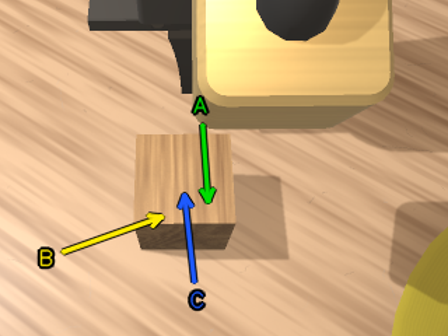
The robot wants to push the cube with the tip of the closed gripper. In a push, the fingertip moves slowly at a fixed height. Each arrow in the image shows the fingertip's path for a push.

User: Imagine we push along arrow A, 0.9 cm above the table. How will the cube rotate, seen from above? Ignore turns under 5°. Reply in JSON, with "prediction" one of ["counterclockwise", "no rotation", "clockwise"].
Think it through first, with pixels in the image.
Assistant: The push goes from [202, 125] to [208, 201].
In the image, it goes mostly down.
The center of mass is at [183, 195]. Projected to the push's height, it's at [182, 203].
The push's line passes right of the center of mass.
Pushing down, right of the center of mass, turns it clockwise.
Answer: {"prediction": "clockwise"}
